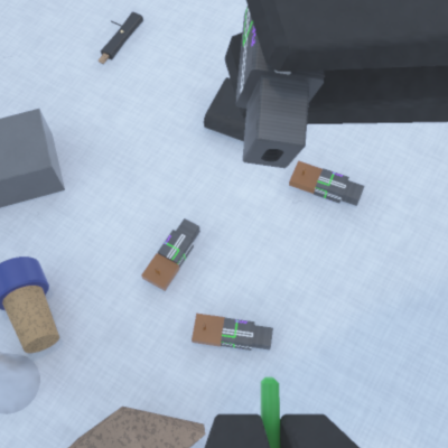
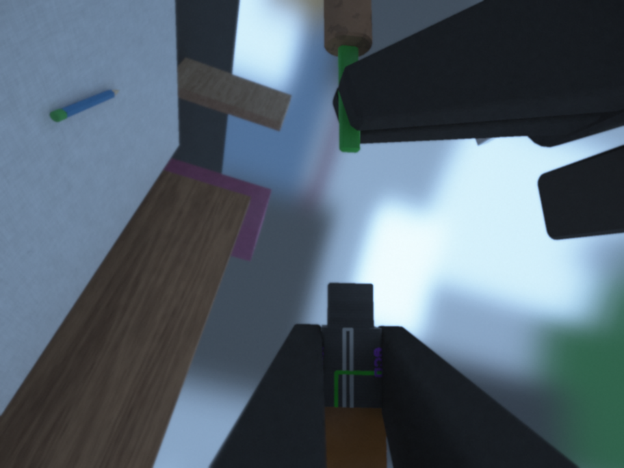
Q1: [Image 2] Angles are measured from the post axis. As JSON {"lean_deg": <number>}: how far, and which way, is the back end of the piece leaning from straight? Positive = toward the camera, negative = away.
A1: {"lean_deg": 6}
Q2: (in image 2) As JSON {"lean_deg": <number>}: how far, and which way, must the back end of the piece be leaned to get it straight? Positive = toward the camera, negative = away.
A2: {"lean_deg": -6}
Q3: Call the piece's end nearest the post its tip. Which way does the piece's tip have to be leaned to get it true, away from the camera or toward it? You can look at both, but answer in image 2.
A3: Toward
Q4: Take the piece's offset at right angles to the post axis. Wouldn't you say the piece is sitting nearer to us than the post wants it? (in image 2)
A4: Yes
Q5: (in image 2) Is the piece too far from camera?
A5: No
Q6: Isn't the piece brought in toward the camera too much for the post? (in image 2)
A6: Yes
